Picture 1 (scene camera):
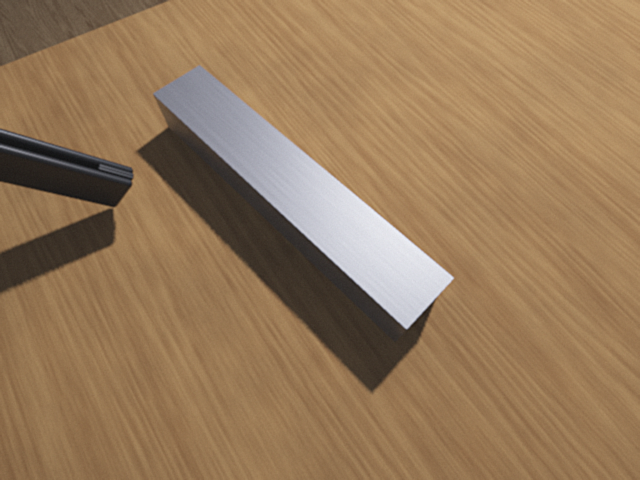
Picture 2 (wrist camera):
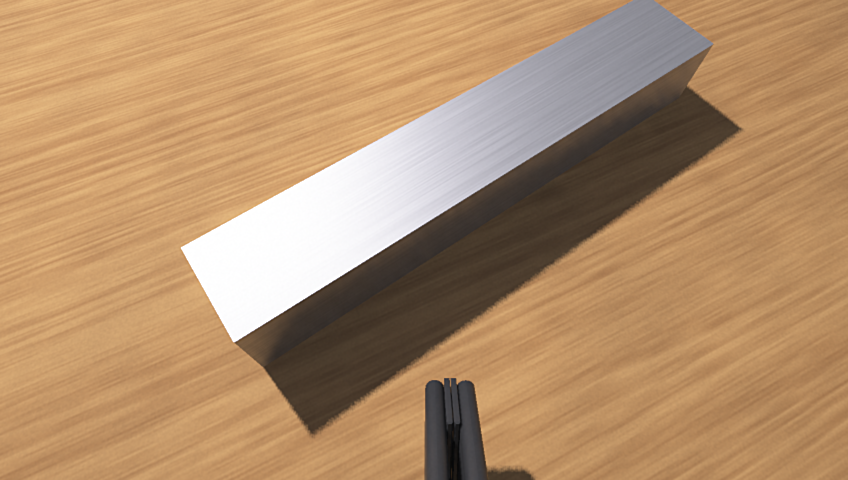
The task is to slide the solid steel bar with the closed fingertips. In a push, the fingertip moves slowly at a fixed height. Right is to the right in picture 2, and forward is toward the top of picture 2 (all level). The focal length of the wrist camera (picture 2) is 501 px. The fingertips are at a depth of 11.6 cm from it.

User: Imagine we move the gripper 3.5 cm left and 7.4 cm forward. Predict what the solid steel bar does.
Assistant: It slides, and turns clockwise by about 30° (seen from above).
